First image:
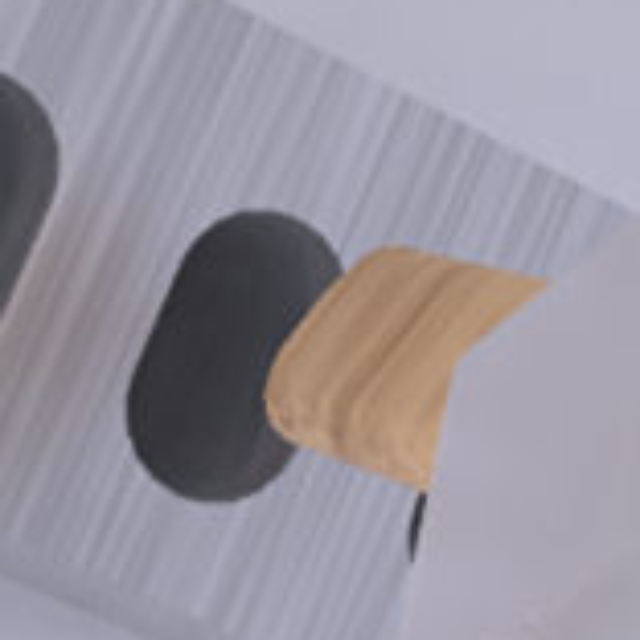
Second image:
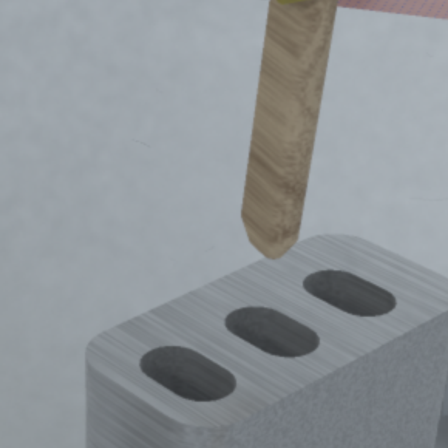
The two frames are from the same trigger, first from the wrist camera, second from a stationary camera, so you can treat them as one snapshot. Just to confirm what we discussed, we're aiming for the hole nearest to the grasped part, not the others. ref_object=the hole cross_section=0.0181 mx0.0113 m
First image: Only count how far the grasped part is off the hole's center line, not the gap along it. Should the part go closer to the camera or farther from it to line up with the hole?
Farther
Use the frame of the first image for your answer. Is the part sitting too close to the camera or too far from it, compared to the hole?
Too close
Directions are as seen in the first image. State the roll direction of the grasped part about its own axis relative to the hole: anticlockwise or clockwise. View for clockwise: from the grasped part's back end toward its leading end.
clockwise
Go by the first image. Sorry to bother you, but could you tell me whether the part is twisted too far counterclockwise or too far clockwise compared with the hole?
Clockwise
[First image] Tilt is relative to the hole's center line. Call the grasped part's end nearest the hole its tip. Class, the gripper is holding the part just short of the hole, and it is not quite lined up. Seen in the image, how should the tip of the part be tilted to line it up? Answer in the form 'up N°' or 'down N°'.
down 4°
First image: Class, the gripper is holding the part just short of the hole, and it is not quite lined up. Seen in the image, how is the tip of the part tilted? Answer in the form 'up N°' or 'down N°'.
up 4°
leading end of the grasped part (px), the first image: (327, 338)
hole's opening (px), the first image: (238, 356)
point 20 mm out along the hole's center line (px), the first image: (375, 371)
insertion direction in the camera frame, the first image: [-0.48, -0.07, 0.87]
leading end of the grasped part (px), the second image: (266, 247)
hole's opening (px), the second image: (271, 331)
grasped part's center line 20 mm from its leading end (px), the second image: (282, 138)
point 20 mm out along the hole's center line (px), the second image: (280, 227)
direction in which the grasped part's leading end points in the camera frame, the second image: [-0.01, 0.78, 0.63]
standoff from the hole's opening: 16.7 mm
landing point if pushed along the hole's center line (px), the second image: (259, 332)
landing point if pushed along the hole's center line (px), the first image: (216, 328)
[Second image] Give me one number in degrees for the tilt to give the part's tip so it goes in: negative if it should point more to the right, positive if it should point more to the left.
-3°
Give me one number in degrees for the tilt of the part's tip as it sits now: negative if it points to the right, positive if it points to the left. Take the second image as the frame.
+3°
